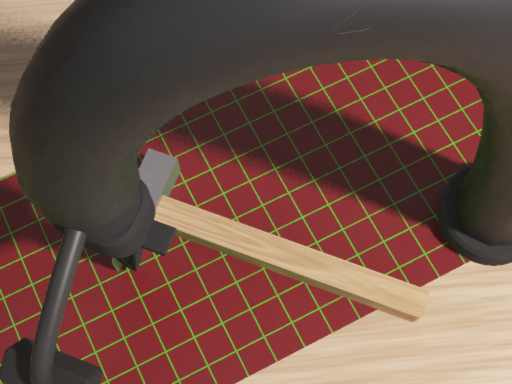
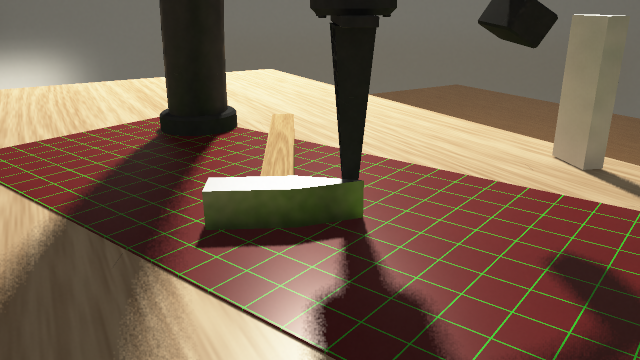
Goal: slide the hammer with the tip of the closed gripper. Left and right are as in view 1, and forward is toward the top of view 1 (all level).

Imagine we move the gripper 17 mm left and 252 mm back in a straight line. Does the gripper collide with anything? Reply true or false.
true
